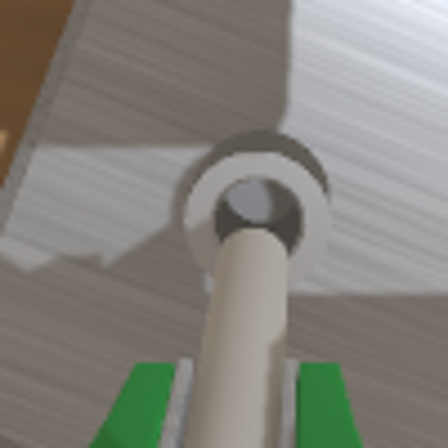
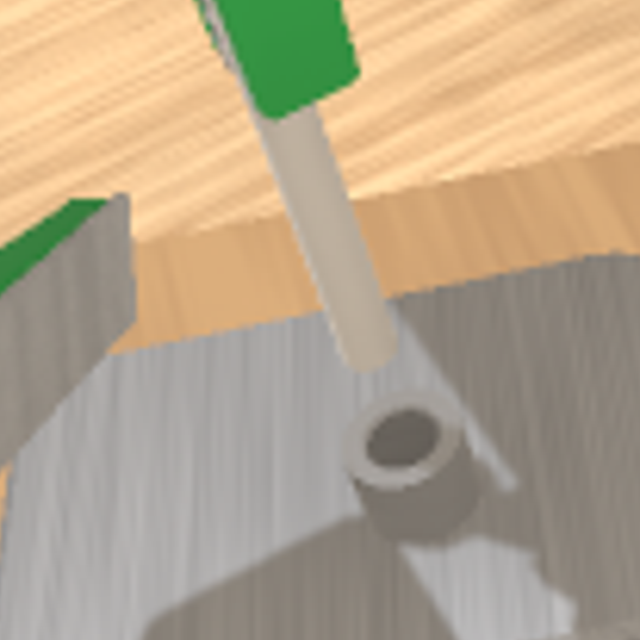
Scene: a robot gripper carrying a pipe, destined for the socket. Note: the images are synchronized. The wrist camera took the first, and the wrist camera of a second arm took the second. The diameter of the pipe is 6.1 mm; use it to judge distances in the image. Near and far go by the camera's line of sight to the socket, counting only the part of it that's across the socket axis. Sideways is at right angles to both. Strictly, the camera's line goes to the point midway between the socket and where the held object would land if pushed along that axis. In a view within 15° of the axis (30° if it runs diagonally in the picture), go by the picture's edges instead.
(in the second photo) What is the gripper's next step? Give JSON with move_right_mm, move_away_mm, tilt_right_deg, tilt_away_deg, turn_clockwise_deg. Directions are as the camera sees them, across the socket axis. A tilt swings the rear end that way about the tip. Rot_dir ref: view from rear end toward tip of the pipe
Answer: {"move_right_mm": 0.0, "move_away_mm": 0.0, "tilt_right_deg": 0, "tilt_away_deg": 0, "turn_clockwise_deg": 0}
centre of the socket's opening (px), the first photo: [257, 223]
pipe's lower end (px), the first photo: [252, 262]
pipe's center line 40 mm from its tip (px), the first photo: [236, 405]
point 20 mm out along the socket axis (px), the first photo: [251, 276]
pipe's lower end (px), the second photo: [370, 349]
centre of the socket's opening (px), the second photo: [402, 436]
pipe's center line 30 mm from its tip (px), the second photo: [297, 146]
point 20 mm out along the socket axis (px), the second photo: [359, 319]
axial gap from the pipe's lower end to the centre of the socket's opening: 15 mm
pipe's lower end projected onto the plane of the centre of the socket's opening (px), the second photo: [402, 436]
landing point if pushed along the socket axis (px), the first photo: [257, 223]
